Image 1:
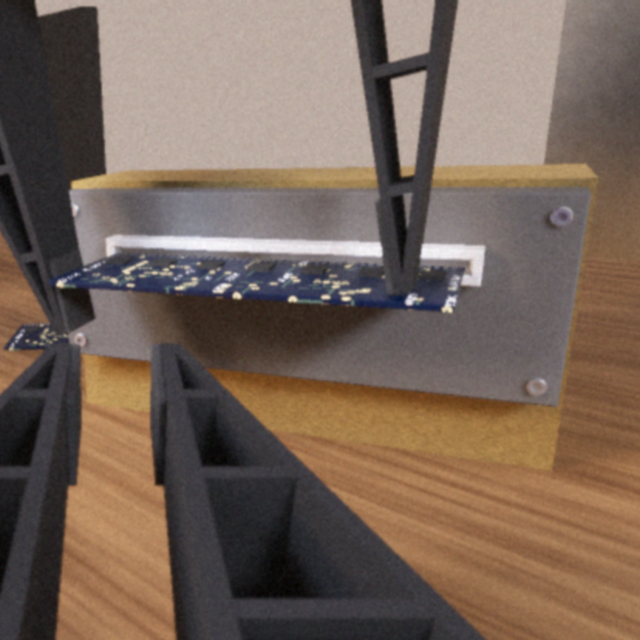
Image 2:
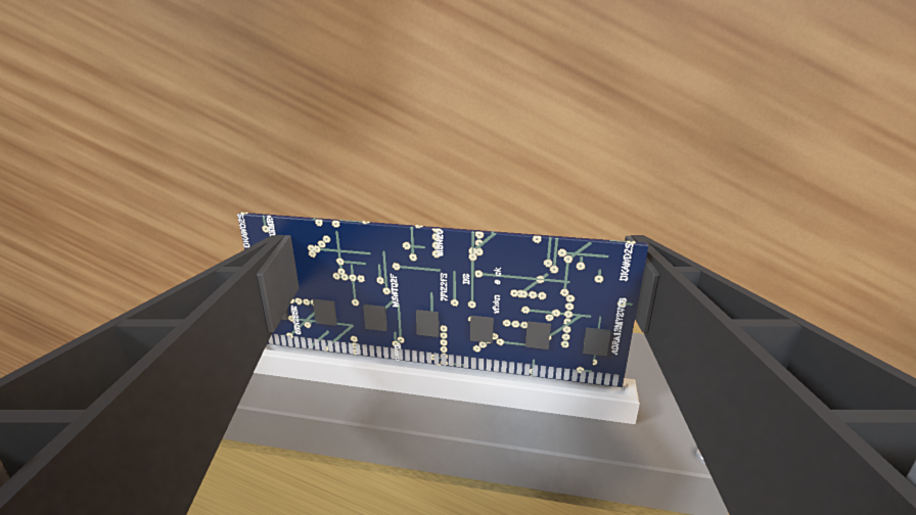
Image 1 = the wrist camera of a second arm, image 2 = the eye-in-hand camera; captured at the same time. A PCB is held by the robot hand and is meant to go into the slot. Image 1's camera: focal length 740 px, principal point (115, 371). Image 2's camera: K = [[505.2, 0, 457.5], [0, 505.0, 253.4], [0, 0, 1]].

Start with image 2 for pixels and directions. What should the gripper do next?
It's lined up and straight, so guide it straight in.

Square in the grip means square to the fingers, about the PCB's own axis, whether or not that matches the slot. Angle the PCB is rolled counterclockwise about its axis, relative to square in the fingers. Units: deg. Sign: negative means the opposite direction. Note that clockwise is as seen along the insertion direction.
-10.8
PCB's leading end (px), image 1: (272, 262)
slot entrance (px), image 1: (272, 260)
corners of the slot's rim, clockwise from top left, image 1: (115, 247), (468, 261), (466, 275), (115, 259)
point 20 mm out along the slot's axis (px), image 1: (251, 275)
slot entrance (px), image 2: (432, 364)
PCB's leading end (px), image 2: (433, 363)
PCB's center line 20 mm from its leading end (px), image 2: (431, 299)
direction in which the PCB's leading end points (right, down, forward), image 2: [0.00, 0.90, 0.44]
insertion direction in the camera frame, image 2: [0.00, 0.90, 0.44]
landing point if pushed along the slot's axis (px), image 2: (433, 363)
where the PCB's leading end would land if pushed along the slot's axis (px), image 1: (272, 261)
